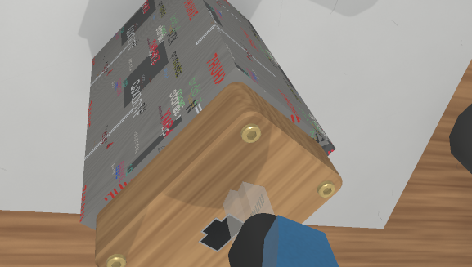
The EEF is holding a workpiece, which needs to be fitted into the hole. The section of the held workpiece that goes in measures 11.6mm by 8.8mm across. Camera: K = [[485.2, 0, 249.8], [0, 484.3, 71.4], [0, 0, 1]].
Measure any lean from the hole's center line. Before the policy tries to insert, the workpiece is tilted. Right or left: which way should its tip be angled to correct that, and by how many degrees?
Left, 2 degrees

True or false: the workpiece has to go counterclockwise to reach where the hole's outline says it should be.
False.

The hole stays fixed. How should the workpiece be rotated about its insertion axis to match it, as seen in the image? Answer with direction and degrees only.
clockwise 21 degrees

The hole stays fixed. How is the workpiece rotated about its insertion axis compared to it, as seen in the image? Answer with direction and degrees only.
counterclockwise 21 degrees

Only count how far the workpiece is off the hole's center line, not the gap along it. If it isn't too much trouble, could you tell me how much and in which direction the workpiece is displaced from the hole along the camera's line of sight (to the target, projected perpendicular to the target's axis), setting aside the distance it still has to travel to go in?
16.0 mm toward the camera

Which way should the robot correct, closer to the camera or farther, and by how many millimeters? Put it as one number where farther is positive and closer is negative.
+16.0 mm

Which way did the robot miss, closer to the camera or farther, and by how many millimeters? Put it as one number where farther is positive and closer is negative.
-16.0 mm

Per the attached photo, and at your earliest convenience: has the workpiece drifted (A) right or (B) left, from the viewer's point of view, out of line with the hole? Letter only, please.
A

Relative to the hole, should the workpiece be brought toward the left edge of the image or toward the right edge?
It should be brought toward the left edge.

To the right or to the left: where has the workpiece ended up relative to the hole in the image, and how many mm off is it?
To the right, 8.5 mm

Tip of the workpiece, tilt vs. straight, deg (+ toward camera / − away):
-4°
